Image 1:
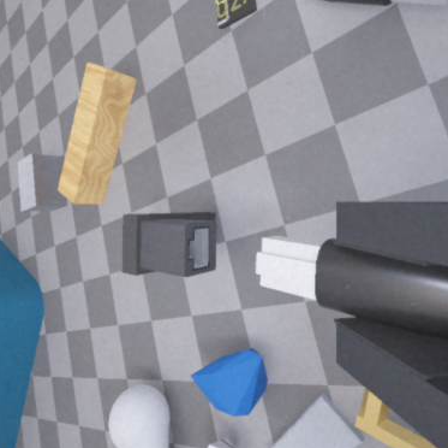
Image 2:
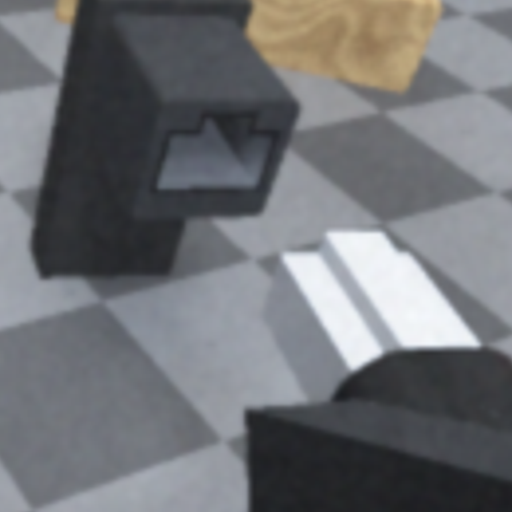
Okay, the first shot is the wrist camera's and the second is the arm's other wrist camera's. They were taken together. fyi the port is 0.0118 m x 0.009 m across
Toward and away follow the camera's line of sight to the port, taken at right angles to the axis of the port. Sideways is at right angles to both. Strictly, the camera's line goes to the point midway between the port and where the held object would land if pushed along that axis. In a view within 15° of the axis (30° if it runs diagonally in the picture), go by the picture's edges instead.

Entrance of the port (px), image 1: (201, 247)
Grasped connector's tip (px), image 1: (267, 259)
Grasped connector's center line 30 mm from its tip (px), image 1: (402, 286)
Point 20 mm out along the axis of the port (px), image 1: (258, 254)
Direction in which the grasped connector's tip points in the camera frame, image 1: [-0.75, -0.05, 0.66]
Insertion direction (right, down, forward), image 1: [-0.78, 0.00, 0.62]
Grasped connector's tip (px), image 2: (332, 282)
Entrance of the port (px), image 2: (215, 162)
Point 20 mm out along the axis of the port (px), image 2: (290, 282)
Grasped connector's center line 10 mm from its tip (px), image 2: (383, 360)
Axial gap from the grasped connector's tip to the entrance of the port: 25.6 mm
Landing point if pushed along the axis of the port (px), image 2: (225, 125)
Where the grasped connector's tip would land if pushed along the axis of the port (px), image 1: (191, 249)
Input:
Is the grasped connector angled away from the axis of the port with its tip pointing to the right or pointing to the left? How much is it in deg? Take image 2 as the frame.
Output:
Right, 1°
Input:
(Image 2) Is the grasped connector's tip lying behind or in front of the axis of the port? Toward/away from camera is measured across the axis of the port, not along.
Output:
In front
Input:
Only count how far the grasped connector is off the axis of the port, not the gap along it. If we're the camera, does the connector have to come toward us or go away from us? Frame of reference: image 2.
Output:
away from us
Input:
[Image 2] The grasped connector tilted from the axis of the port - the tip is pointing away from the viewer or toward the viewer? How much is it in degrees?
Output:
Away, 4°
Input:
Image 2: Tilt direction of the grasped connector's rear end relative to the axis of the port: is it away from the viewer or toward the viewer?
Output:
Toward
